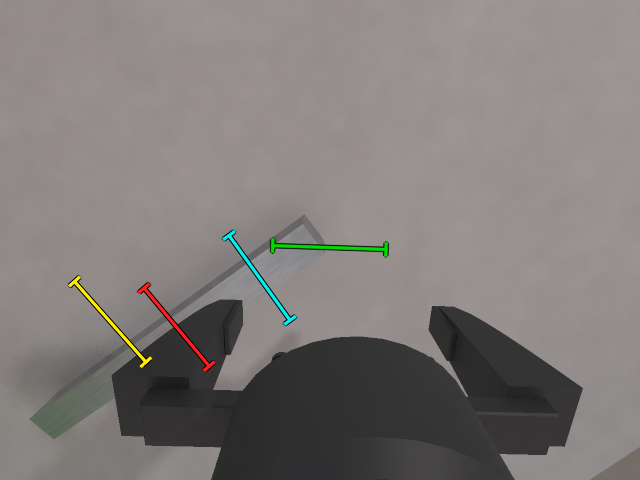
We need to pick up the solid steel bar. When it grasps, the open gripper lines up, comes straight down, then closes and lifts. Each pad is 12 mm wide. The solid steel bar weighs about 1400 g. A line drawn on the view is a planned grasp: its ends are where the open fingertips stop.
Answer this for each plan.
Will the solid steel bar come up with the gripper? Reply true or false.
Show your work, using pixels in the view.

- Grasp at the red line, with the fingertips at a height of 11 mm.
Open fingertips: (144, 288) and (209, 366)
Way in: clear.
The fingers overlap it by 19 mm from their tips.
Width at the pads: 24 mm
Once gripped, the pads press on it about 5° from head-on.
Weight: about 1400 g
Center of mass: (174, 330), 1 mm horizontally from the middle of where it's gripped
The pads can hold that.
Answer: true
